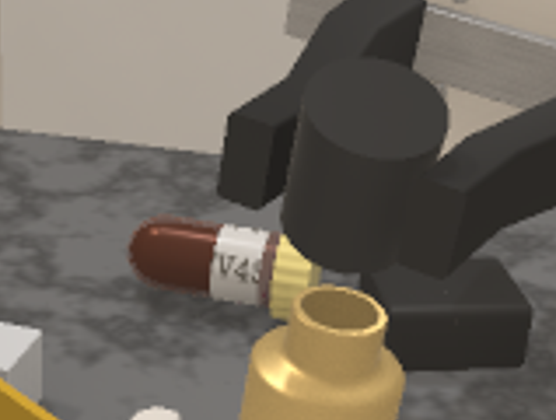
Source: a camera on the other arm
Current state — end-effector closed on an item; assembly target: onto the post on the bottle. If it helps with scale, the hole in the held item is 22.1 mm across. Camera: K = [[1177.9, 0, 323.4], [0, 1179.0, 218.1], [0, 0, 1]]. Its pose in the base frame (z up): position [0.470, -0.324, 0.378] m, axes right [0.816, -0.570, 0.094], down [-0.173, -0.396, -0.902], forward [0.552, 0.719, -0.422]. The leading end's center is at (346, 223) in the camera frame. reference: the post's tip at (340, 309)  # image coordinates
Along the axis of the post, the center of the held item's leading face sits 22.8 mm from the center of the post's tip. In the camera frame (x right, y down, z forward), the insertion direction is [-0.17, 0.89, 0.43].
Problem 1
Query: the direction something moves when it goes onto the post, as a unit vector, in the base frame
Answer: [-0.06, 0.06, -1.00]

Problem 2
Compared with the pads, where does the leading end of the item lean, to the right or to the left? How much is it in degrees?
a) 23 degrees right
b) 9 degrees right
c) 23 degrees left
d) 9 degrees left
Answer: d

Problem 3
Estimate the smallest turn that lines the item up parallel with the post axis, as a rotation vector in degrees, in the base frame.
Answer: [-18, 12, 2]

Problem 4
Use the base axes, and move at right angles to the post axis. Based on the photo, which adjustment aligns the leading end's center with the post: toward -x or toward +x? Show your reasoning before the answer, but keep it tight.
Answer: Move to the right ≈ 2.3 mm, along [0.75, -0.66, -0.08]
Move away from the viewer ≈ 6.0 mm, along [0.66, 0.75, 0.01]
x: 2.3 × 0.75 + 6.0 × 0.66 = 5.7 mm
Final answer: +x

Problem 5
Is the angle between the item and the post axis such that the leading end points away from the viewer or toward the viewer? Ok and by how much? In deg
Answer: 21 degrees away

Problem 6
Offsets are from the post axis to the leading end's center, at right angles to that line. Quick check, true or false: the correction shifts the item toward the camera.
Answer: False

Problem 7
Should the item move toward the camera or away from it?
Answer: away

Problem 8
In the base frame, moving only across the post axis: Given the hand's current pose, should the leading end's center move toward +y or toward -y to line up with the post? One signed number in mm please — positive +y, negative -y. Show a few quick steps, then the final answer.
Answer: Move to the right ≈ 2.3 mm, along [0.75, -0.66, -0.08]
Move away from the viewer ≈ 6.0 mm, along [0.66, 0.75, 0.01]
y: 2.3 × -0.66 + 6.0 × 0.75 = 3.0 mm
Final answer: 3.0

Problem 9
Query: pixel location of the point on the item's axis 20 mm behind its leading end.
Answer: (365, 152)

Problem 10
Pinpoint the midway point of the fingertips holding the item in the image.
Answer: (335, 194)

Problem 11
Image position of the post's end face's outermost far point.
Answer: (344, 287)

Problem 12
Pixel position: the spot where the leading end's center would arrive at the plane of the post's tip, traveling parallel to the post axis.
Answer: (326, 321)

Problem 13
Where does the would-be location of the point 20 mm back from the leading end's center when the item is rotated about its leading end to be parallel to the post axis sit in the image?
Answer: (365, 130)
